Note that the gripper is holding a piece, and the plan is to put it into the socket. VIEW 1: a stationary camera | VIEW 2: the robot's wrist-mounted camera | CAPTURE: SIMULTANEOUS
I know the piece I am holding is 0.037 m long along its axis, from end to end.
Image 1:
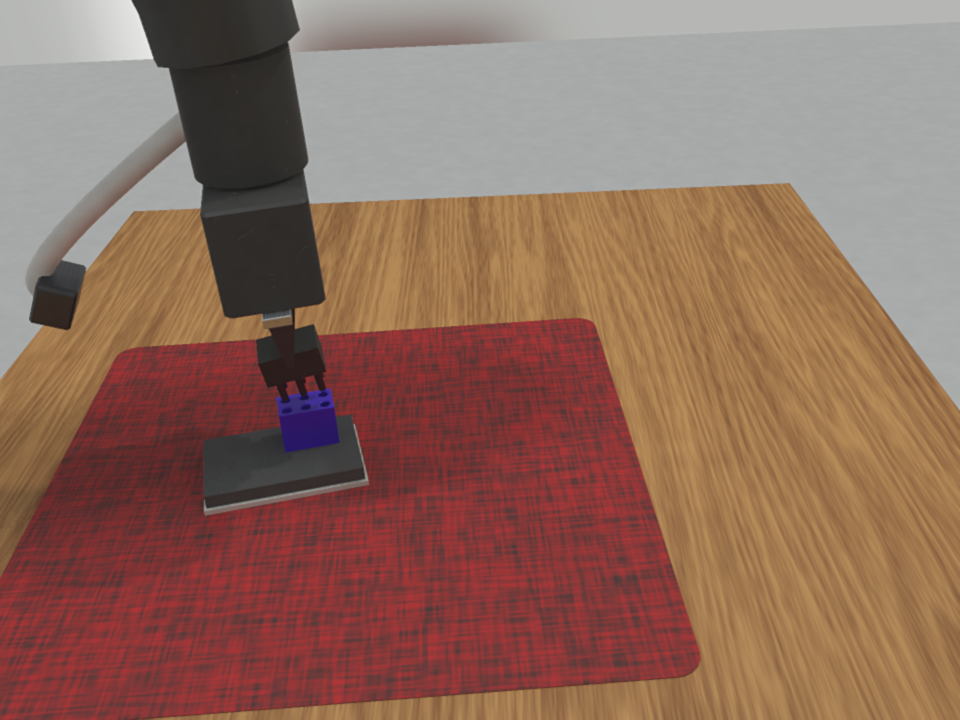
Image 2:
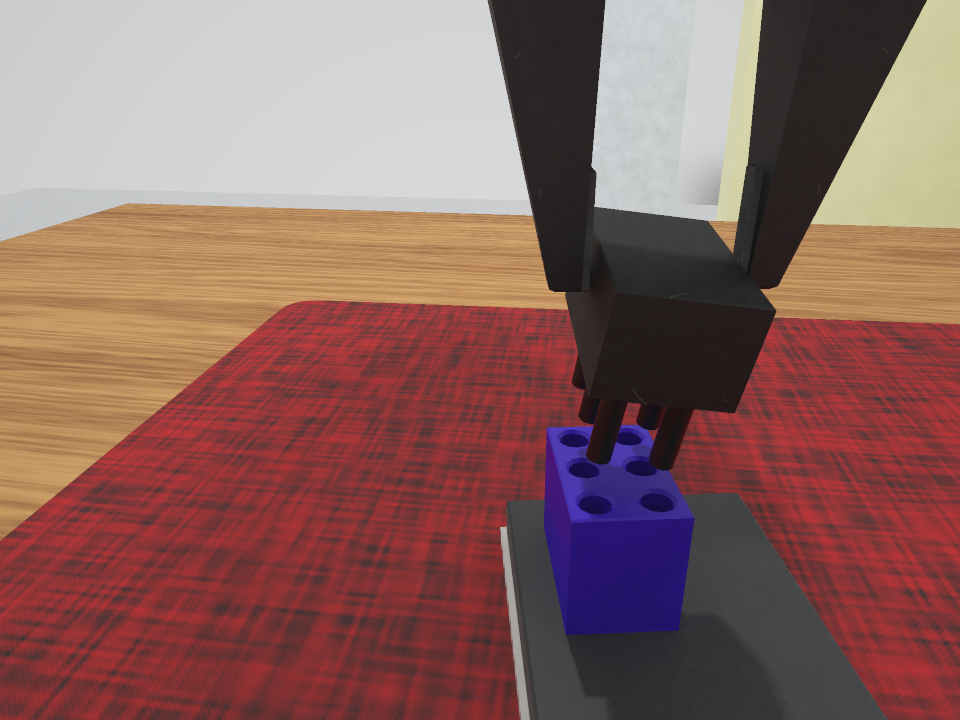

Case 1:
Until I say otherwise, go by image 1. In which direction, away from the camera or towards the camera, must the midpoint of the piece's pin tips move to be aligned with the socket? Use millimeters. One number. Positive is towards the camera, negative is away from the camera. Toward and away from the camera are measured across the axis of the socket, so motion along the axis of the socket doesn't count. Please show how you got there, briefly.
Image 1: bottom at [303, 387], socket at [305, 401]
Image 2: bottom at [618, 420], socket at [612, 466]
Let g be the gap along the axis, d the offset away from image 1's camera, and s the offset to the right in image 1
s ≈ 0.3 mm
In image 1 it looks 8.9 mm out along the axis: 0.85 g + 0.53 d = 8.9
In image 2 it looks 0.5 mm across the axis (right is positive): -0.97 d - 0.25 s = 0.5
Solving: g = 10.8 mm, d = -0.6 mm
Answer: -0.6
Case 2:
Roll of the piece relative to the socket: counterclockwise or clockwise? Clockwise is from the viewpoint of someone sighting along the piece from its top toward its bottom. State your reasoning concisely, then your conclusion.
Across its bottom, its midline runs from [282, 393] to [324, 382]
Matched to the socket, that would run from [282, 394] to [324, 381]
So it's rolled about 2° clockwise
Answer: clockwise
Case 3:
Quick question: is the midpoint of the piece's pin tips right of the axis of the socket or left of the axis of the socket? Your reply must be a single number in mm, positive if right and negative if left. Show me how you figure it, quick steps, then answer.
Bottom at [303, 387], socket at [305, 401]
Gap along the axis ≈ 10.9 mm
Pushed straight in, it lands at [305, 402]
Its miss has a component of 0.5 px right
Scale that way ≈ 1.59 px/mm
Offset = 0.5 / 1.59 = 0.3 mm
Answer: 0.3
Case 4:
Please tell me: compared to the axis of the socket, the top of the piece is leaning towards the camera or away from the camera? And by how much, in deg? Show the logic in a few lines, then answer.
Bottom at [303, 387]
10 mm back along its center line: [298, 376]
If it were straight, that would be at [301, 374]
The difference has a component of 1.1 px towards the camera
At about 0.81 px/mm, that's 1.1 / 0.81 = 1.4 mm
Its top leans asin(1.4 / 10) = 8° that way, so its bottom points away from the camera
Answer: 8 deg towards
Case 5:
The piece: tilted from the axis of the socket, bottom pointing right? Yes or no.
yes
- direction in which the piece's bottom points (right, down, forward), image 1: [0.16, 0.75, 0.64]
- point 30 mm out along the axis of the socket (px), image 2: [623, 333]
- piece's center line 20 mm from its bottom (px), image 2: [643, 335]
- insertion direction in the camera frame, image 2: [0.01, 0.91, 0.41]
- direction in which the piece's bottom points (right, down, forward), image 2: [-0.12, 0.84, 0.53]
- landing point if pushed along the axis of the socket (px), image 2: [615, 465]
